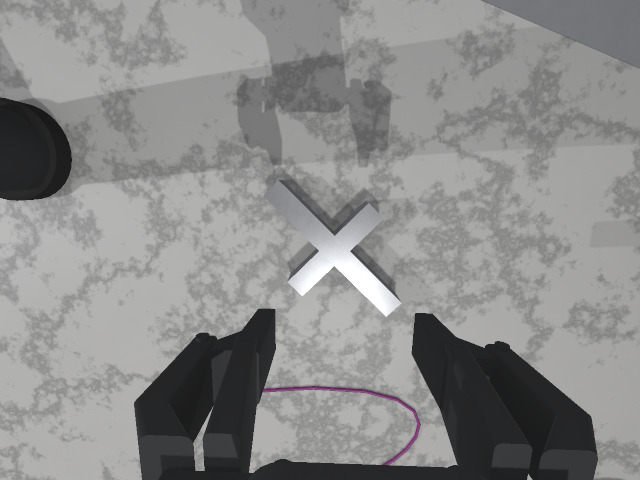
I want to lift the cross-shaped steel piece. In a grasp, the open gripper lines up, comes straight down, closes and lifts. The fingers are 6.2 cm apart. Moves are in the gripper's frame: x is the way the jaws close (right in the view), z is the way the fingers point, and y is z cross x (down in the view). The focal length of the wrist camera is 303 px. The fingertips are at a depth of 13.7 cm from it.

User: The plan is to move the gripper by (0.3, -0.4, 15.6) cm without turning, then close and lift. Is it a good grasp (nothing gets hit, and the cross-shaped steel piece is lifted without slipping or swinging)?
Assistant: Yes.

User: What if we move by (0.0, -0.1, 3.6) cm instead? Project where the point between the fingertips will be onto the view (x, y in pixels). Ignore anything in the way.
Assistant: (340, 300)

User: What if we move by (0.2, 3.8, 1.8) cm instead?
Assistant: (342, 382)

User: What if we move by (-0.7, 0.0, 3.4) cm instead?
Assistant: (327, 302)

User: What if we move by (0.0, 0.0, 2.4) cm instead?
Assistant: (341, 310)

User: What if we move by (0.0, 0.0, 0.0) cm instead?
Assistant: (344, 332)

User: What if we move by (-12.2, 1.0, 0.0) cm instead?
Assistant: (79, 344)

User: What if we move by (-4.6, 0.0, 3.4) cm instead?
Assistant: (258, 300)

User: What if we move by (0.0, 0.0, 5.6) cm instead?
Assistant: (338, 289)
